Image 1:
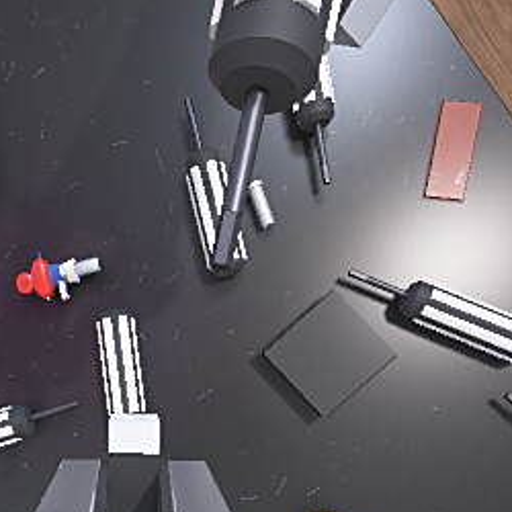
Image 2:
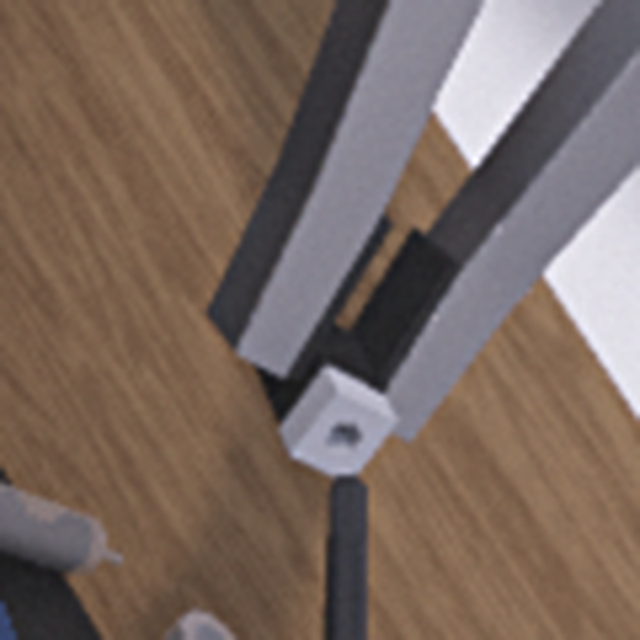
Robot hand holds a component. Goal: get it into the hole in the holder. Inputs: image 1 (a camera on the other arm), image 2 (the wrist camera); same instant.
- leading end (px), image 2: [347, 486]
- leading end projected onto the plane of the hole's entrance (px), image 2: [284, 340]
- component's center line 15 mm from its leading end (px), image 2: [346, 579]
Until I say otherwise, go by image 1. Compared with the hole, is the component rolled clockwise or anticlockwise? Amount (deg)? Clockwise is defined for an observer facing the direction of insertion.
Can't tell exactly from this view: probably between 7° clockwise and 32° anticlockwise. I'd look again from closer, or from another side.
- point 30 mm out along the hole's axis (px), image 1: [136, 271]
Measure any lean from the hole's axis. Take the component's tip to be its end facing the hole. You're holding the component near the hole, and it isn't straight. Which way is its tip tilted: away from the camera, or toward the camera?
toward
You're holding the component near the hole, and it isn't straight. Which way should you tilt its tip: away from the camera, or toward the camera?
away
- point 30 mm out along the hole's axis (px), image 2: [409, 584]
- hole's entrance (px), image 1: [134, 418]
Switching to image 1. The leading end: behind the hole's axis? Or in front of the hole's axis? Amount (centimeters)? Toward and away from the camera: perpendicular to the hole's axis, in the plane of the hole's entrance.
in front, 0.69 cm
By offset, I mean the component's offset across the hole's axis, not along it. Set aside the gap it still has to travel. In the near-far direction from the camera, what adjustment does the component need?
Move it farther from the camera.
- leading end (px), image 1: [220, 267]
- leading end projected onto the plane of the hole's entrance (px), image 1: [213, 426]
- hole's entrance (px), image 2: [344, 438]
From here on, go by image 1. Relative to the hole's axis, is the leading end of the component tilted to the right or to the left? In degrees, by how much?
left, 11°
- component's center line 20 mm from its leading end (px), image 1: [242, 163]
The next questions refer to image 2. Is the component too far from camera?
No
